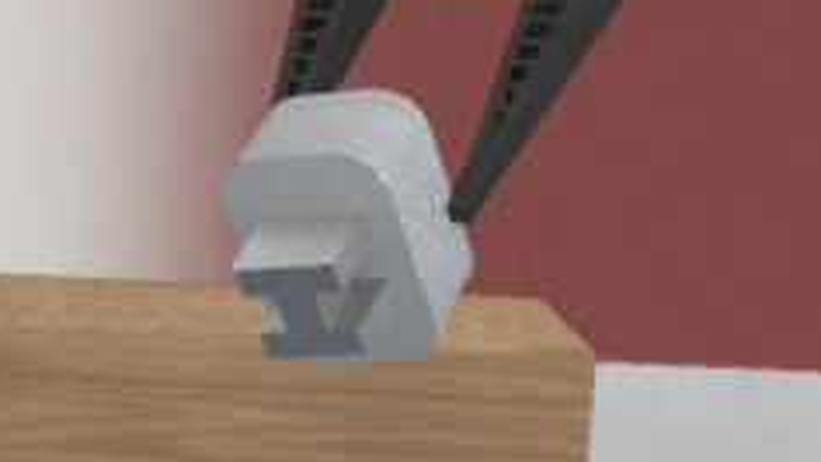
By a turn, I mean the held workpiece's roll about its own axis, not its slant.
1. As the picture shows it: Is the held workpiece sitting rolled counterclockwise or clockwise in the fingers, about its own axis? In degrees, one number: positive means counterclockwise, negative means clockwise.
12
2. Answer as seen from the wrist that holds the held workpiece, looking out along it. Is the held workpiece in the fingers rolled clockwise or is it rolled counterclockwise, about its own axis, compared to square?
clockwise
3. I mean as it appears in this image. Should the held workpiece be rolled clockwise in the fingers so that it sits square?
yes
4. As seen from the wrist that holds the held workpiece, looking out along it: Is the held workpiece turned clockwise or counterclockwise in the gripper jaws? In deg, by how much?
12° clockwise
